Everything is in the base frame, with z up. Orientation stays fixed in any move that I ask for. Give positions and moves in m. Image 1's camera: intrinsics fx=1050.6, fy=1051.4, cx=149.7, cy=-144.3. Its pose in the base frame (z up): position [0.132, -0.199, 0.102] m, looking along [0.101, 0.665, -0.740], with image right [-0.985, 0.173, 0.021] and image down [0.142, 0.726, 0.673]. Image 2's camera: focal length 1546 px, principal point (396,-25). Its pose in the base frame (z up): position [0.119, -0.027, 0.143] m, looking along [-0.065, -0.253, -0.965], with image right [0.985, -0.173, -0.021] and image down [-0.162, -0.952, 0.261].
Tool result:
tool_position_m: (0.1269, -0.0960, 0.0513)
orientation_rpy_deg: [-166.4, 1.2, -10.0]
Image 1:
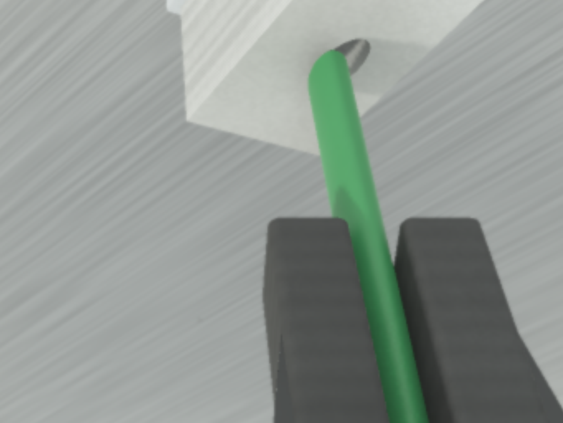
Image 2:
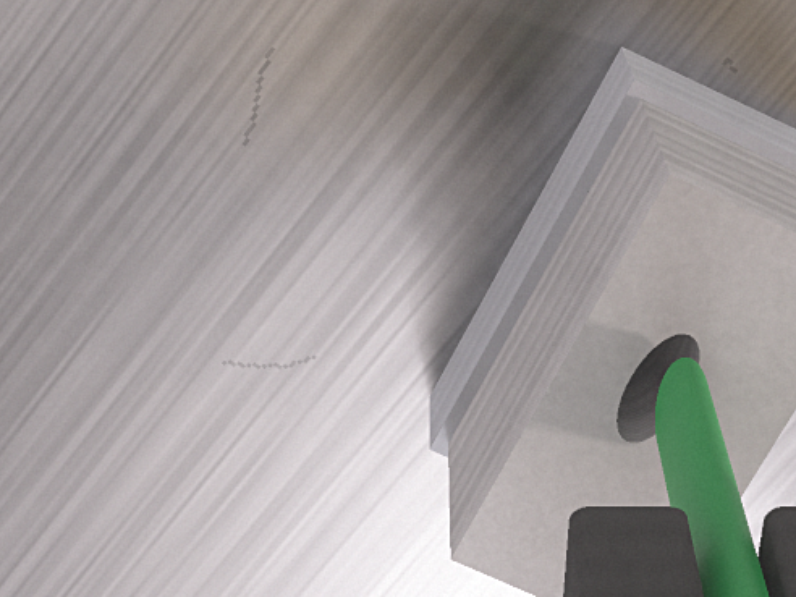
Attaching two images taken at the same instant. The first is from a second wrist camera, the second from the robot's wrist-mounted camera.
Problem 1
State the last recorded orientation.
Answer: [-166.4, 1.2, -10.0]

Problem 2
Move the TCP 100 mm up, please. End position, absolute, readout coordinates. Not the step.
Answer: (0.1269, -0.0960, 0.1513)

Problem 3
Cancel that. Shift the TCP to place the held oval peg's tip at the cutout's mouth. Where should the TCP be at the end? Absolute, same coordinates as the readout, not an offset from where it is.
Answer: (0.1254, -0.0947, 0.0494)
